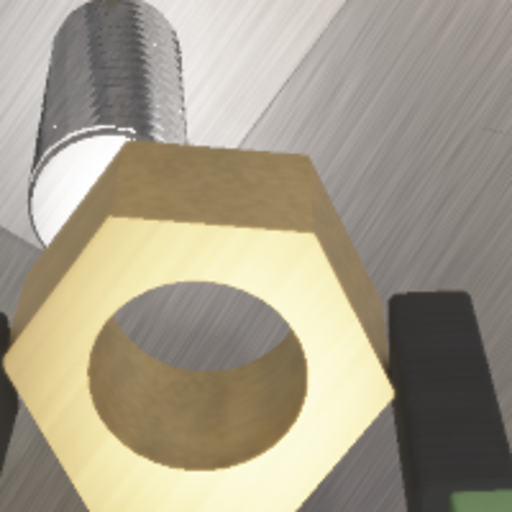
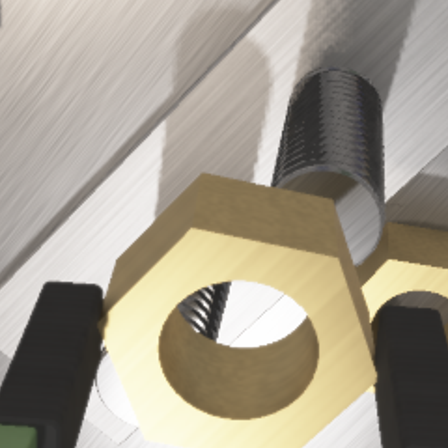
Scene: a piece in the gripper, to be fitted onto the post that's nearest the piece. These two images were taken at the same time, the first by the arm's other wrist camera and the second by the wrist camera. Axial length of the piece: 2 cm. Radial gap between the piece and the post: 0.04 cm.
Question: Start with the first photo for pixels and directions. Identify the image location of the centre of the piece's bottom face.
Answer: [205, 285]
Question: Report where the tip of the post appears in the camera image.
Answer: [109, 206]
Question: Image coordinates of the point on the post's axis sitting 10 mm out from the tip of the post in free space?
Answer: [107, 239]
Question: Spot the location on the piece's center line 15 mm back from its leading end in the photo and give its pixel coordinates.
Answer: [200, 351]
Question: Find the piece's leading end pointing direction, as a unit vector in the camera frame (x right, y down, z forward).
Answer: [0.02, -0.32, 0.95]
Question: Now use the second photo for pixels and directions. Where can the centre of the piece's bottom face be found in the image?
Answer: [243, 284]
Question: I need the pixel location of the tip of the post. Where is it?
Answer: [323, 222]
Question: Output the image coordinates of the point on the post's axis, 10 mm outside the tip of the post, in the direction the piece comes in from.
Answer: [321, 246]
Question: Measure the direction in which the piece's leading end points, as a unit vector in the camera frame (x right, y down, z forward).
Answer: [0.02, -0.32, 0.95]
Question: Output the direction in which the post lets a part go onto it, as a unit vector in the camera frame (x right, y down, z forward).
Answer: [0.10, -0.32, 0.94]
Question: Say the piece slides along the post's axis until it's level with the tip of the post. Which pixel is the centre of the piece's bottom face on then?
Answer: [259, 217]
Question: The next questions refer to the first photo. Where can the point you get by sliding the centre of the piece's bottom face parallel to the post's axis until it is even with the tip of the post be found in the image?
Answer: [197, 196]
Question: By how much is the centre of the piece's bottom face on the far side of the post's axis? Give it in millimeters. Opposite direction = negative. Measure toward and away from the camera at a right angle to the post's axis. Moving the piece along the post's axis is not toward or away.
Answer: -1.3
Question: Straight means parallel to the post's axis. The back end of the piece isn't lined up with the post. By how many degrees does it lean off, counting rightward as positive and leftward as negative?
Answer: -5°
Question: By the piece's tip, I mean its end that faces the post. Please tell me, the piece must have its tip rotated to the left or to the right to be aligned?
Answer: To the left.
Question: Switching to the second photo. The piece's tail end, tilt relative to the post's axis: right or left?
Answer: right
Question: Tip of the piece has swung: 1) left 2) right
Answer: 1
